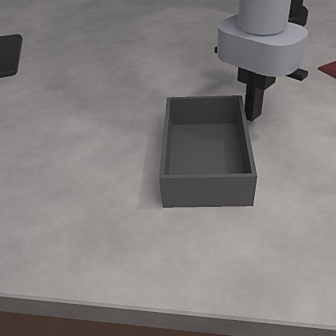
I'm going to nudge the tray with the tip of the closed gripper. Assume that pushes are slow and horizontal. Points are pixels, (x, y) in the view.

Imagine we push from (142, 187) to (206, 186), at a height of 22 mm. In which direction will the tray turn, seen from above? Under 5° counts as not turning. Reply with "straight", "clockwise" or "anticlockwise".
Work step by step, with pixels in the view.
In the view, it goes mostly right.
The center of mass is at (205, 150). Projected to the push's height, it's at (205, 143).
The push's line passes below the center of mass.
Pushing right, below the center of mass, turns it counterclockwise.
Answer: anticlockwise
